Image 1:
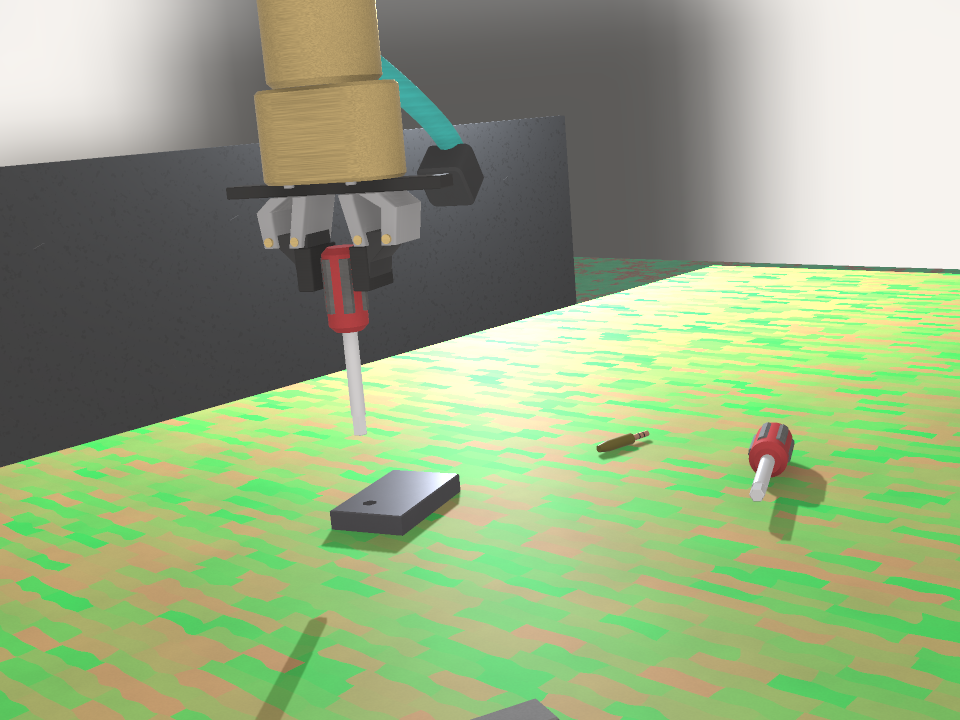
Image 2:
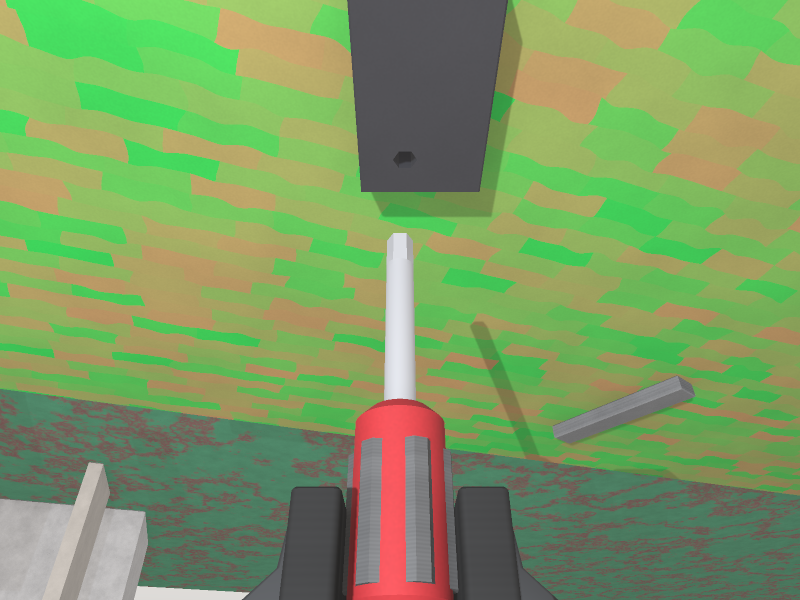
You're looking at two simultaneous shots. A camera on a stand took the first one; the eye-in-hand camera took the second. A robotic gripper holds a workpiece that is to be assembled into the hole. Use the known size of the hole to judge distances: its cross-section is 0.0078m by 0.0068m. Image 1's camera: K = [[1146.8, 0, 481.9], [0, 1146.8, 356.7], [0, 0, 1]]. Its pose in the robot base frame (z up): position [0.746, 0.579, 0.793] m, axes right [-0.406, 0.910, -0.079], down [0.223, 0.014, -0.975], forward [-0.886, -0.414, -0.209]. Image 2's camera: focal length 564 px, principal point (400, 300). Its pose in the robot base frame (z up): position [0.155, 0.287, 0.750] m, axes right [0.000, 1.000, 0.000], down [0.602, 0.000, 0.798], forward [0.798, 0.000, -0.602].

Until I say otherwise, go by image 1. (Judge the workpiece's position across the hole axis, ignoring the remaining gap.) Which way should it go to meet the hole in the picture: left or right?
Right
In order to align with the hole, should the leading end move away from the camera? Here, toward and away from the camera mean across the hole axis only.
No
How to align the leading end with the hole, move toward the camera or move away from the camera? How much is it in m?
Toward, 0.002 m
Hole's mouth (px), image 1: (369, 502)
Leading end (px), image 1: (360, 434)
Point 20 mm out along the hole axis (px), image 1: (365, 465)
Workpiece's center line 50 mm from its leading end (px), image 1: (350, 336)
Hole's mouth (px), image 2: (405, 159)
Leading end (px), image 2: (400, 239)
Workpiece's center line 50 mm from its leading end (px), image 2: (400, 400)
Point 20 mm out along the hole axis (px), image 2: (405, 203)
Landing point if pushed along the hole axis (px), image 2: (400, 157)
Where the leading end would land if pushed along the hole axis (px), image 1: (367, 502)
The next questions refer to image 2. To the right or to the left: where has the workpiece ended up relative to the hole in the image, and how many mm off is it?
To the left, 2 mm
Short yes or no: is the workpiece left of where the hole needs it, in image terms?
Yes
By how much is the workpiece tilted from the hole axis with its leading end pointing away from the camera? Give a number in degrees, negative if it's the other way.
0.0
